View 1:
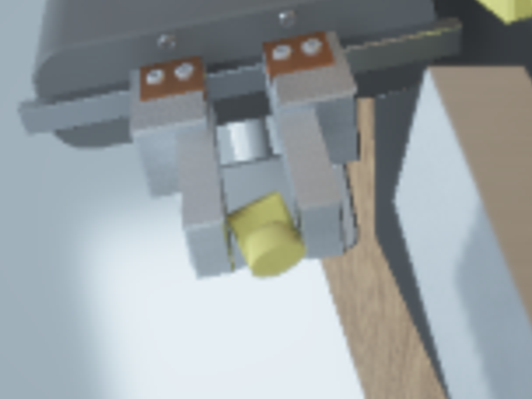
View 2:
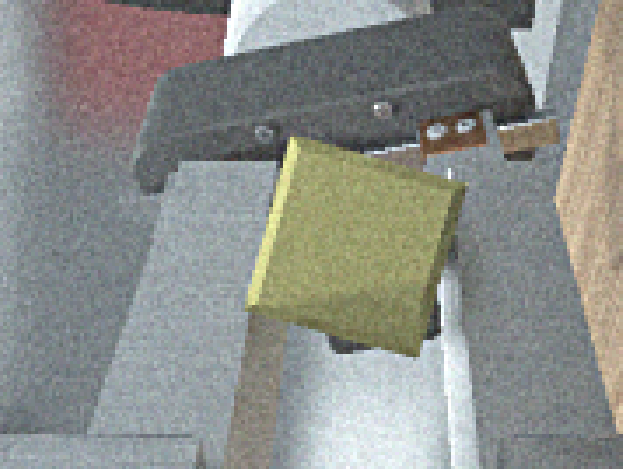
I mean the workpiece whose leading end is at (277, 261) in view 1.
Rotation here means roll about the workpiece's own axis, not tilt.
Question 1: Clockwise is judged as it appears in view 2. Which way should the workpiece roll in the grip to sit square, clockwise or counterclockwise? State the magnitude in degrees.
16° counterclockwise
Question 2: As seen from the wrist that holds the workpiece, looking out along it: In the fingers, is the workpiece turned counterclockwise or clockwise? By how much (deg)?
16° clockwise
